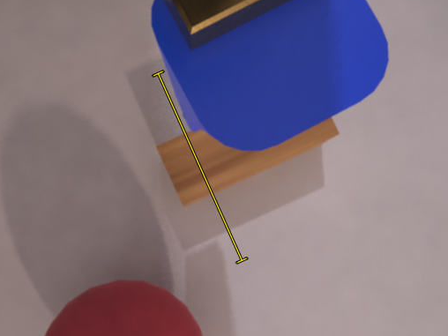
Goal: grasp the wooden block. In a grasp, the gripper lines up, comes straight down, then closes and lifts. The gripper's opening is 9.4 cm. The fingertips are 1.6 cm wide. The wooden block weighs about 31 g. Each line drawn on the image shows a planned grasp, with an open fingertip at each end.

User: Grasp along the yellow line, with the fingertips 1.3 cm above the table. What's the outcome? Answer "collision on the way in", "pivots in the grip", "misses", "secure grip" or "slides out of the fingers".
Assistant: secure grip
